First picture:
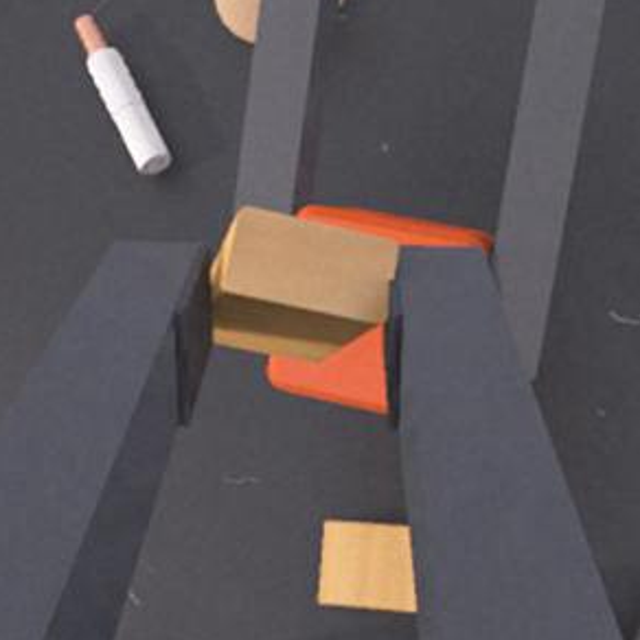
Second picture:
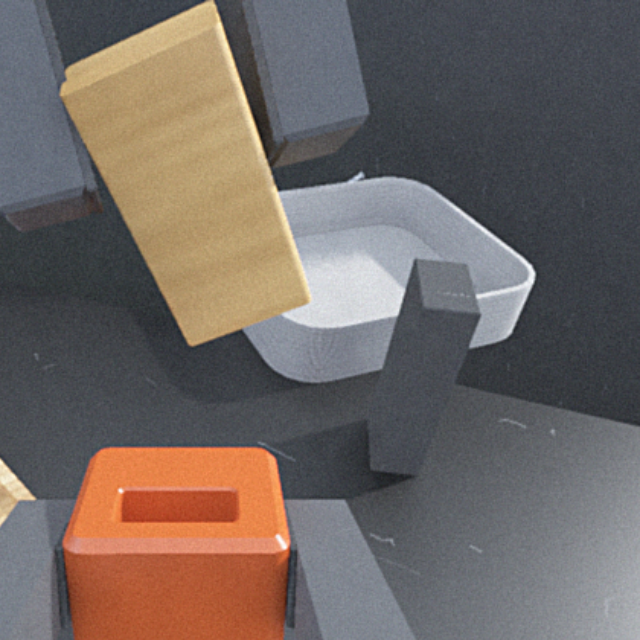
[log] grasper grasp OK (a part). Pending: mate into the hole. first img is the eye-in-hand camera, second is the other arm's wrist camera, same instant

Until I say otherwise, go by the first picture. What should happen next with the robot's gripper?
Swing the part's rear end 24° left and 15° down in the image, pivoting on its tip. Shift the part 13.5 mm right and 3.6 mm up in the image. Then push it straight in.

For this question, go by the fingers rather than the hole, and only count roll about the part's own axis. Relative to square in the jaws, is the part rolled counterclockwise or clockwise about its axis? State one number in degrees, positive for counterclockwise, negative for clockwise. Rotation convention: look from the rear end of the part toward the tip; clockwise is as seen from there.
-9
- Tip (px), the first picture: (264, 318)
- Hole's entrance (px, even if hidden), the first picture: (379, 285)
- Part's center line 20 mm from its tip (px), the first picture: (283, 297)
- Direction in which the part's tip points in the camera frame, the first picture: [-0.22, 0.29, 0.93]
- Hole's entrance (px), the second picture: (176, 504)
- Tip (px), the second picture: (246, 305)
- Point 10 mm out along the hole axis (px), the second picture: (175, 457)
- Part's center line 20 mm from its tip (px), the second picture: (203, 204)
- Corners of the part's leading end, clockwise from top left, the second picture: (185, 308), (301, 264), (313, 302), (188, 347)
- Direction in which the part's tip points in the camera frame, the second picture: [0.36, 0.63, 0.69]
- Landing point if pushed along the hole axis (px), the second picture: (242, 488)
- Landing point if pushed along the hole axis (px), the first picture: (315, 301)

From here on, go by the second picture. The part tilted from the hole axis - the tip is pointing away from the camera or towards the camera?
Away

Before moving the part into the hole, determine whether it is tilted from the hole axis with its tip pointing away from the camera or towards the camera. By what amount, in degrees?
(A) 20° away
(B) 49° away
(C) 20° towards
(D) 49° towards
A
